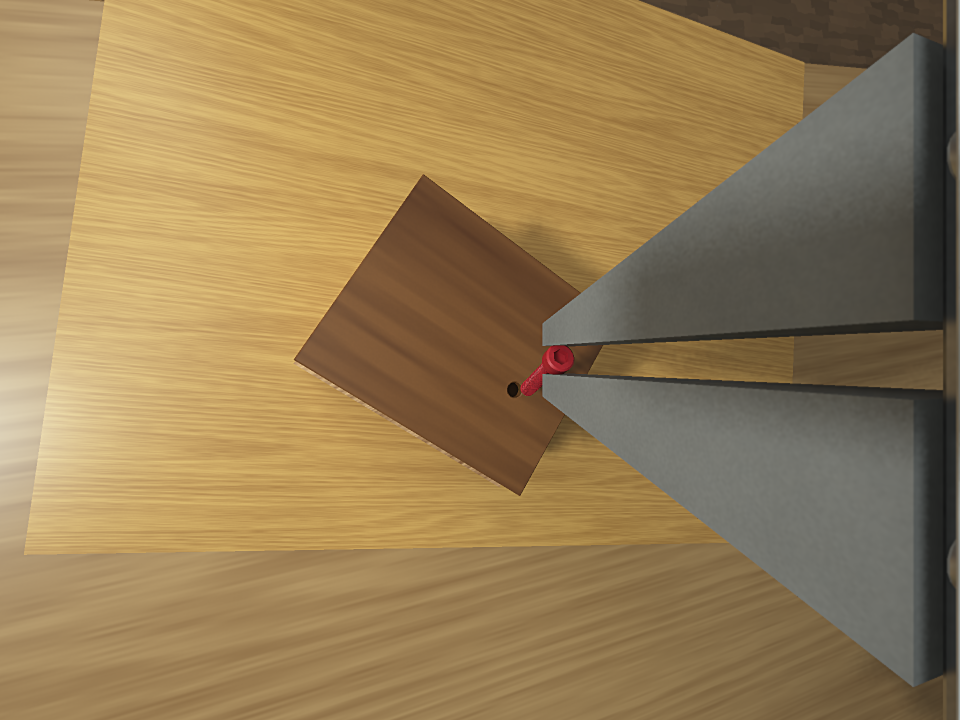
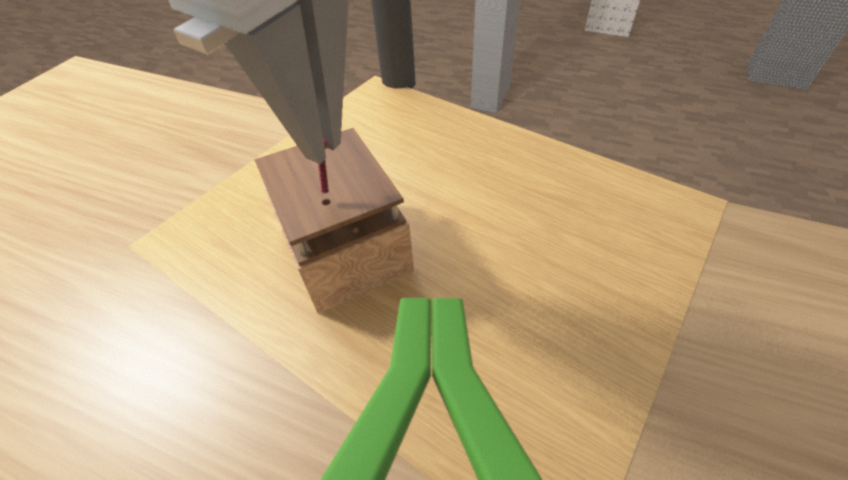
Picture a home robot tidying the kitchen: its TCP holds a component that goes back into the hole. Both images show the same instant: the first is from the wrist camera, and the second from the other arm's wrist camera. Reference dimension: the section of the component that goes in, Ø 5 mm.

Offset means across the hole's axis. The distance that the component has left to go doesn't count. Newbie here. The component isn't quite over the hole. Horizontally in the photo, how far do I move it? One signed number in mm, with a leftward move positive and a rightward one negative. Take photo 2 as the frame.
+1.0 mm

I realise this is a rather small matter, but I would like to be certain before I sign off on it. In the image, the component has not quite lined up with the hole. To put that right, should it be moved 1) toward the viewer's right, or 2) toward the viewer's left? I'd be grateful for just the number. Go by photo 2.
2

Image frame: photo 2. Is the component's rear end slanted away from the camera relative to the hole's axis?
Yes

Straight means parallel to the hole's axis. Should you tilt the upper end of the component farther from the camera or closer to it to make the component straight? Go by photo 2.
closer

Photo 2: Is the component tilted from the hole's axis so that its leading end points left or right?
Left

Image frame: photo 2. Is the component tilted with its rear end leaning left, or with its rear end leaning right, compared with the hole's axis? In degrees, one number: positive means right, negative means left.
8.8
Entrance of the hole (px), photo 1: (515,389)
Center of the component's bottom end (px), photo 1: (527,389)
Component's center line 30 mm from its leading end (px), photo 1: (558,359)
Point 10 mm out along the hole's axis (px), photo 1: (526,390)
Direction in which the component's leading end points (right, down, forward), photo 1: [-0.18, 0.32, 0.93]
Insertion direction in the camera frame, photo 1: [-0.29, 0.04, 0.96]
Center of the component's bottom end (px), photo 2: (325,192)
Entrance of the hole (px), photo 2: (326,202)
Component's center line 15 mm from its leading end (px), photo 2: (322,168)
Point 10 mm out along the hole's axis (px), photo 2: (322,190)
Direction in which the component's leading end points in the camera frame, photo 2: [-0.03, 0.84, 0.54]
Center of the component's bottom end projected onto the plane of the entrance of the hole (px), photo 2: (328,202)
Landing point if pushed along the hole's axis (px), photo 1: (517,388)

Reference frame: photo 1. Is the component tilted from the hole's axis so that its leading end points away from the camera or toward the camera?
Away

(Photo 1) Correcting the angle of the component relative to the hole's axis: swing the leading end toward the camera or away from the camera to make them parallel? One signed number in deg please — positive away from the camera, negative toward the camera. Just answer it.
-6.9
